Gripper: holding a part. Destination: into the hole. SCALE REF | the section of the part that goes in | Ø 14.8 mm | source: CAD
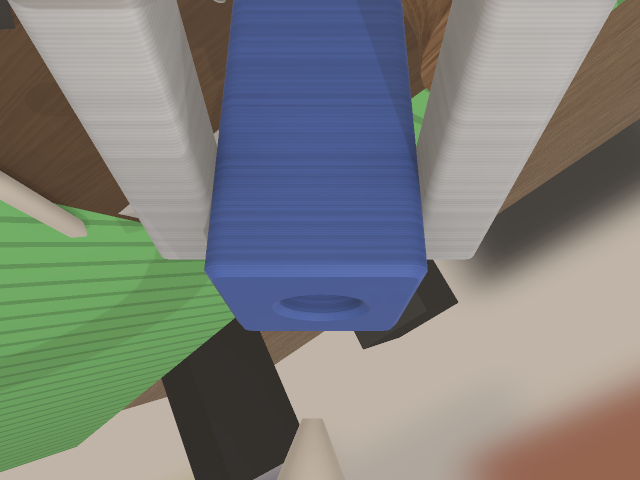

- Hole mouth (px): [321, 309]
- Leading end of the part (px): [312, 418]
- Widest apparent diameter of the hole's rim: 84 px
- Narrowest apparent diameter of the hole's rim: 22 px
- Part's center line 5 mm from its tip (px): [311, 449]
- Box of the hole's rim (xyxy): [279, 297, 363, 319]
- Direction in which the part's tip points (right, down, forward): [0.01, -0.91, 0.40]
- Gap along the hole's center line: 18 mm
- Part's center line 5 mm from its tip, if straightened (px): [312, 449]
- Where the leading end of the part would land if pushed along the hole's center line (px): [313, 317]

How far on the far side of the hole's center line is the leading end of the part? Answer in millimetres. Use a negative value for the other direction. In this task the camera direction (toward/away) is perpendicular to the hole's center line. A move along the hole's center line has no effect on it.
6

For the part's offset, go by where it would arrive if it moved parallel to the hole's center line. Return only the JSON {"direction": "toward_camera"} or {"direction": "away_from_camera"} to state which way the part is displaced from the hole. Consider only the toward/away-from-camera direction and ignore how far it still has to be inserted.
{"direction": "away_from_camera"}

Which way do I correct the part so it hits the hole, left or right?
right
